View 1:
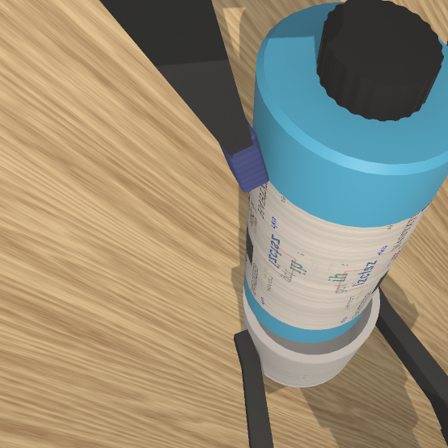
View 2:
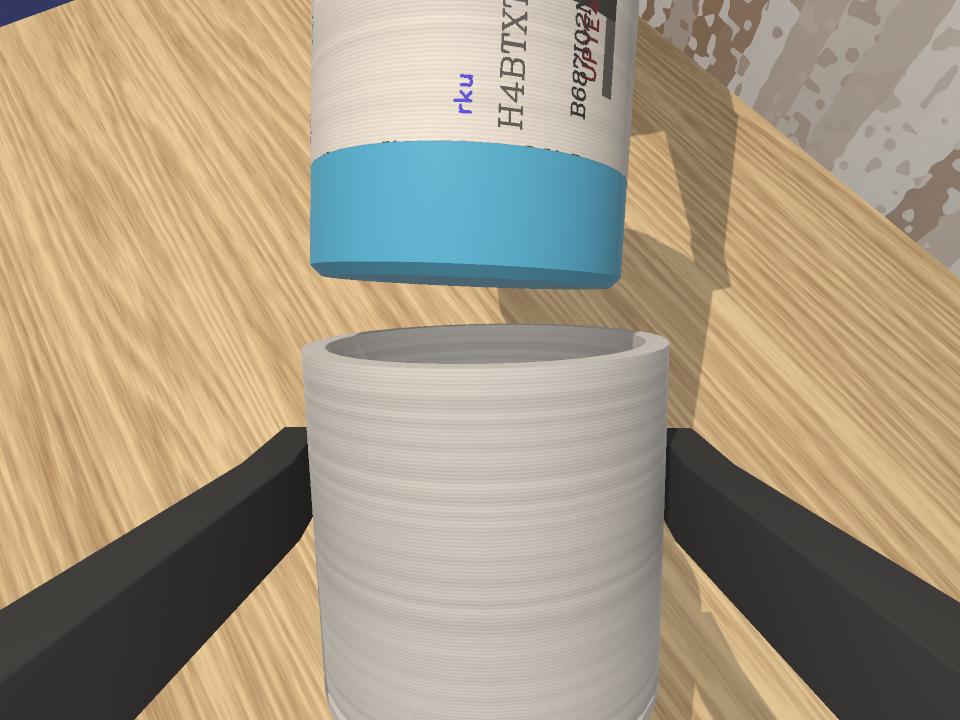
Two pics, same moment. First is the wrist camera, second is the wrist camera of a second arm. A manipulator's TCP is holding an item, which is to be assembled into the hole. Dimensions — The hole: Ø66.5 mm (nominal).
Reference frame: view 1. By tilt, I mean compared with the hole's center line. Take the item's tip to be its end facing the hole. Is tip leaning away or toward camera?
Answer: toward

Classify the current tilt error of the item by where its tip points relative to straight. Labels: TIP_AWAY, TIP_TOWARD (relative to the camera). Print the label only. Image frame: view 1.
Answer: TIP_TOWARD

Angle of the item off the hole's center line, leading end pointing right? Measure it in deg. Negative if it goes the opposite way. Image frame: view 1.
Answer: -1
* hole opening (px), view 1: [313, 295]
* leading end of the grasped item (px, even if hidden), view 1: [306, 285]
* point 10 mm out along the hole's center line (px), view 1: [315, 289]
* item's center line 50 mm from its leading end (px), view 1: [322, 237]
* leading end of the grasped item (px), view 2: [466, 282]
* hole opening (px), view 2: [485, 339]
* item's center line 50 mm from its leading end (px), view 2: [475, 39]
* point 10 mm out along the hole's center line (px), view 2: [484, 292]
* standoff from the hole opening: 12.0 mm
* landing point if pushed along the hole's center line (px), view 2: [468, 338]
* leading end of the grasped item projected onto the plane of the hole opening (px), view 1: [304, 293]
